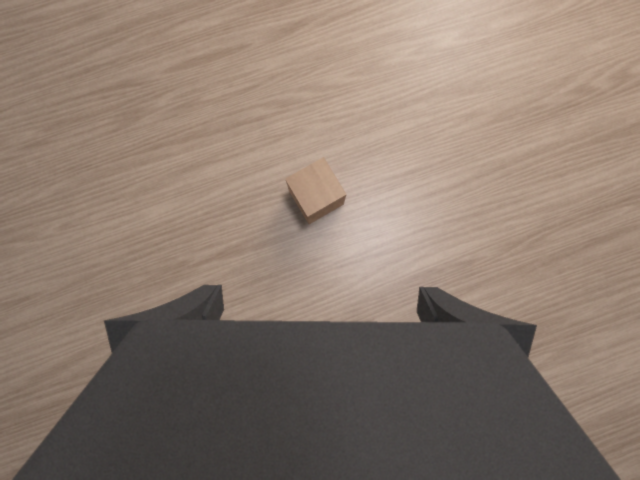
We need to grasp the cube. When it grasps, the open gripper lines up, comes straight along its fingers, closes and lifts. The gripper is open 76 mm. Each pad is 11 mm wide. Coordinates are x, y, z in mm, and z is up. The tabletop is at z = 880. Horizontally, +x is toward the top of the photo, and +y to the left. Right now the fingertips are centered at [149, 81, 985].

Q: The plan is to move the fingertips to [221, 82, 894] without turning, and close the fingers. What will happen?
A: It's held firmly, and lifts cleanly.

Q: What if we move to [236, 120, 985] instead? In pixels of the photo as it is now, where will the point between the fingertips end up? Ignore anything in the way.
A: [228, 88]

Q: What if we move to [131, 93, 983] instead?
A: [289, 342]
